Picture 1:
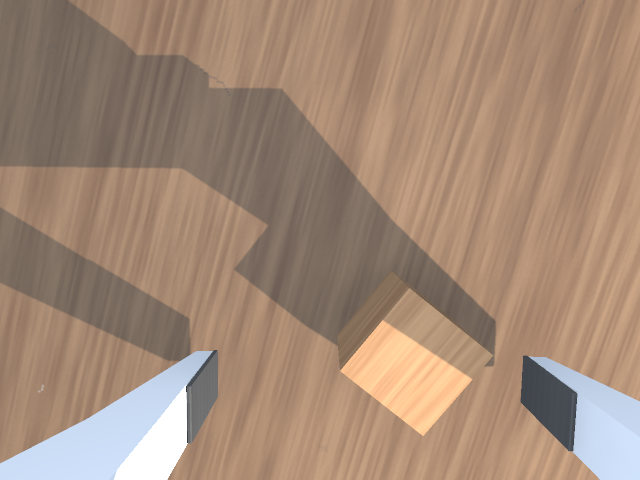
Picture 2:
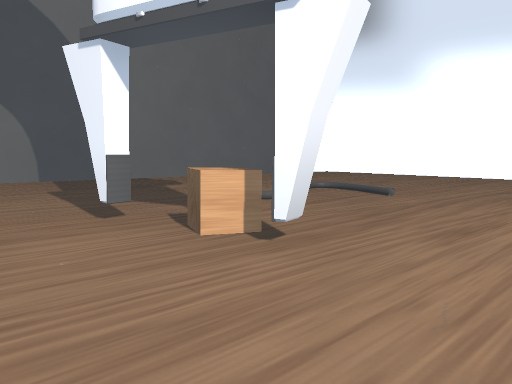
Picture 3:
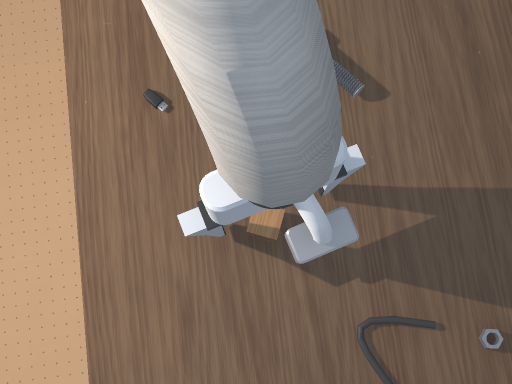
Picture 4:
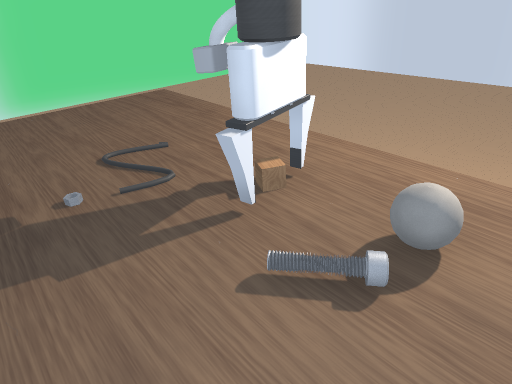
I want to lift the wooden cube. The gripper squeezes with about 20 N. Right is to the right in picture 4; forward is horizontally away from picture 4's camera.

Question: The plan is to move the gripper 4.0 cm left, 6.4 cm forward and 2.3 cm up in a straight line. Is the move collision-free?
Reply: Yes
